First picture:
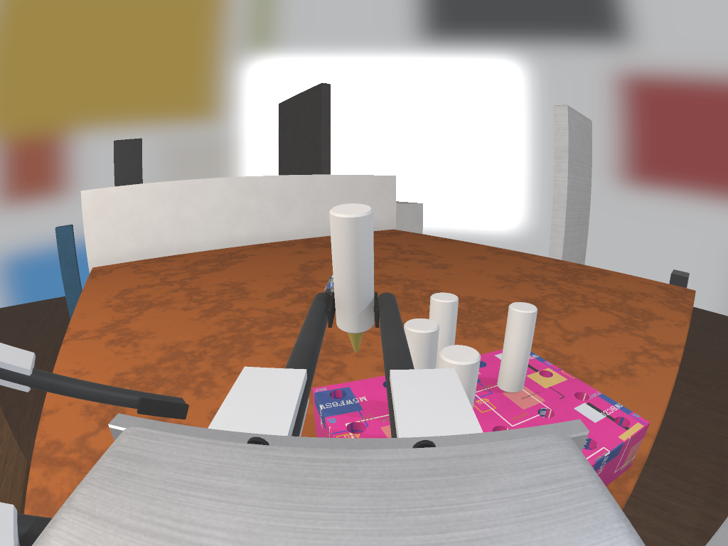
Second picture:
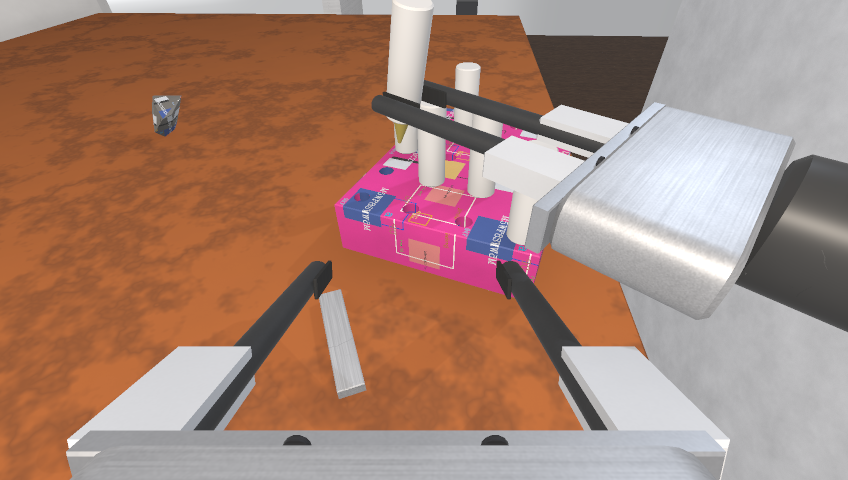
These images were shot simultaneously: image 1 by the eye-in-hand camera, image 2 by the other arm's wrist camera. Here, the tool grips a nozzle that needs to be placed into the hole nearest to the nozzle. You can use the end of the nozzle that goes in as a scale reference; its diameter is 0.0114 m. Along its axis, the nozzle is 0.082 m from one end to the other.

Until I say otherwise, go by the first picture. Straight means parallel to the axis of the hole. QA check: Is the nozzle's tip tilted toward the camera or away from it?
The tip is tilted 12° away from the camera.
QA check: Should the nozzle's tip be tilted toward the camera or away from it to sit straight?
The tip should be tilted 12° toward the camera.
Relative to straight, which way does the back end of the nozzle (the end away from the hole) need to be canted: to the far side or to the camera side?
Far side
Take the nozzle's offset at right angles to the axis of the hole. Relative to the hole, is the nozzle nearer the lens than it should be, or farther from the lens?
Farther
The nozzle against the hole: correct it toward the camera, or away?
toward the camera
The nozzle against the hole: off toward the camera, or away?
away
